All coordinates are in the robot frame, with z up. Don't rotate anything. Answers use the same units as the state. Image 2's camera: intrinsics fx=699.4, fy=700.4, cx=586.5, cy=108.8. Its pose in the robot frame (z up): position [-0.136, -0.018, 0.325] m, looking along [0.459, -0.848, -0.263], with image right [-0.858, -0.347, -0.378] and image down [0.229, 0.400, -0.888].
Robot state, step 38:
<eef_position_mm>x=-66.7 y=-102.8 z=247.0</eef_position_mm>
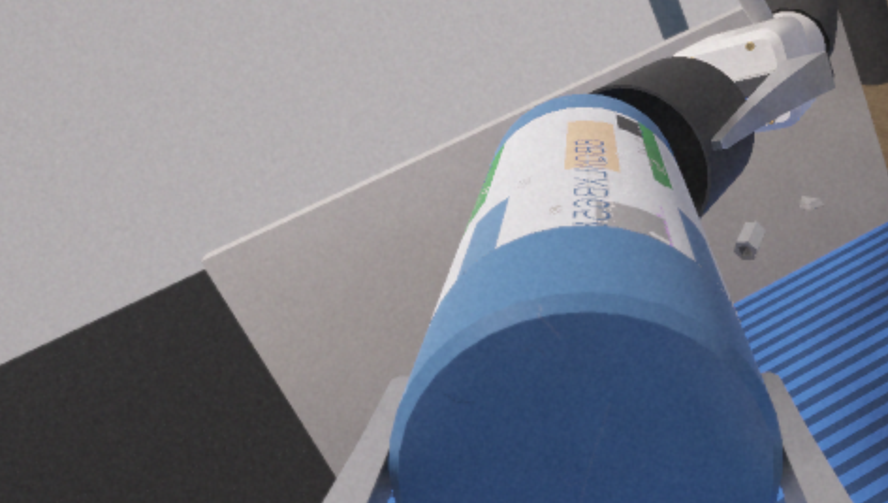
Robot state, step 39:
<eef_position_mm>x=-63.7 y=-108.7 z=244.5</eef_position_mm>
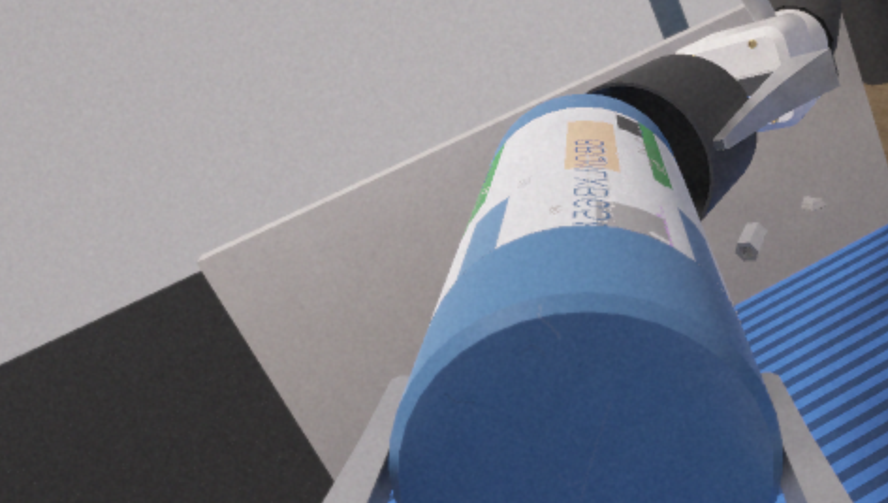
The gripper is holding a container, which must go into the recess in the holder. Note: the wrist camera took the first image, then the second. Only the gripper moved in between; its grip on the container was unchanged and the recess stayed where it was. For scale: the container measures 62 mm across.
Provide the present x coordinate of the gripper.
-63.7
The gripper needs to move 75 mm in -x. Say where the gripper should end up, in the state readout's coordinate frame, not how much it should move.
x=-138.7 y=-108.7 z=244.5
